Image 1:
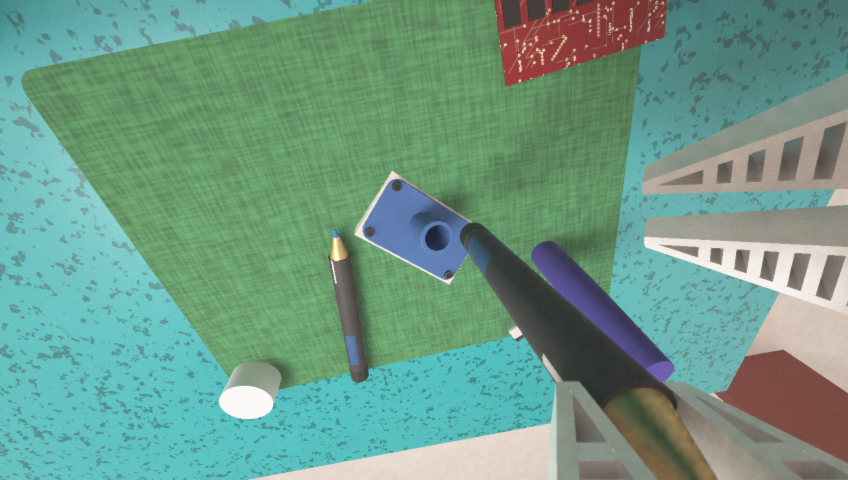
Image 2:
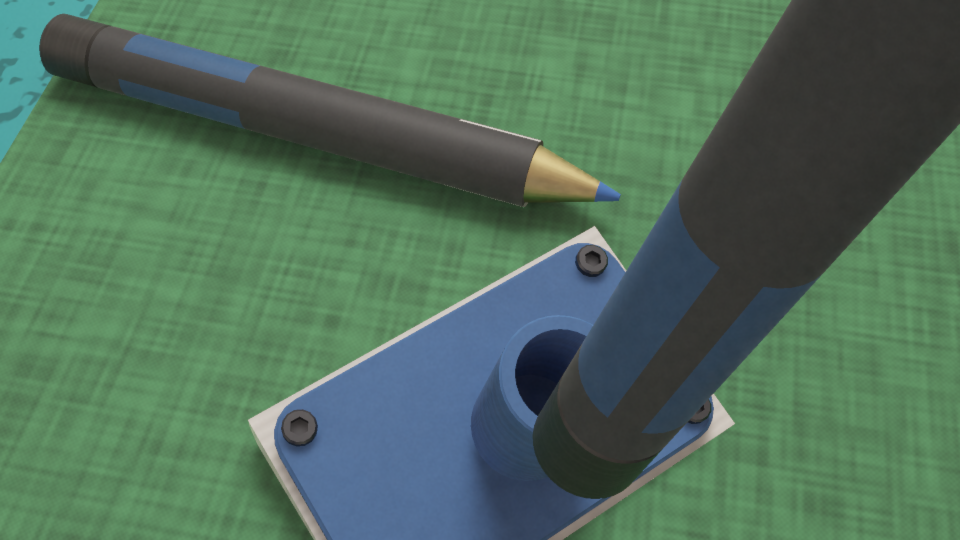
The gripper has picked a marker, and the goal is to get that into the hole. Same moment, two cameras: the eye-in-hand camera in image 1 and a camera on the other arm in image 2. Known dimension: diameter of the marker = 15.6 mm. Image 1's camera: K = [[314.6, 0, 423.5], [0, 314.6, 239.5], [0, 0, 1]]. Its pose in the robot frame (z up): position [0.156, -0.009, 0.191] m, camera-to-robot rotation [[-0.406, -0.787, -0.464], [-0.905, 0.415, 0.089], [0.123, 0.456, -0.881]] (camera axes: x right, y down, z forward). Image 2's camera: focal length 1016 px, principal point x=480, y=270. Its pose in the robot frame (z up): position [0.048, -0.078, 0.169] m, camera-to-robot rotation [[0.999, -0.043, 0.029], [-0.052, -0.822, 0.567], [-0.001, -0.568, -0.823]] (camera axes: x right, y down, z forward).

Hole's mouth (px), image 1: x=437, y=238
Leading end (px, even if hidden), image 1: x=473, y=235
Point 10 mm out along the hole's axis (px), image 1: x=443, y=242
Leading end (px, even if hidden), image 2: x=585, y=447
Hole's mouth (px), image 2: x=564, y=376
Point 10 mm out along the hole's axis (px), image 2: x=578, y=358
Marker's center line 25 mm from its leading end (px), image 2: x=647, y=364
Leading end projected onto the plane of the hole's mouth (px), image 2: x=557, y=472
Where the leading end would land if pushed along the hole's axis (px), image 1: x=460, y=228
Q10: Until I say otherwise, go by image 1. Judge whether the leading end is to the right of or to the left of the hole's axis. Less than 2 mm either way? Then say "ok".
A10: Right
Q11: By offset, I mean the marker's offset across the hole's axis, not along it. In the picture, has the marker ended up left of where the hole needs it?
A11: No
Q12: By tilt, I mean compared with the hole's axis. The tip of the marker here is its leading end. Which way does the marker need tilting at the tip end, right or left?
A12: Left
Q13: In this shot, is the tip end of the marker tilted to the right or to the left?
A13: It's tilted to the right.
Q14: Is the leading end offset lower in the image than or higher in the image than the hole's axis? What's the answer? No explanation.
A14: Higher
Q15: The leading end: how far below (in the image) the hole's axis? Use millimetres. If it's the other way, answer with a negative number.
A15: -4.9
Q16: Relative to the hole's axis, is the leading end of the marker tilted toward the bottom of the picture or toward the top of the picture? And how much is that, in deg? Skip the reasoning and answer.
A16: 1° up
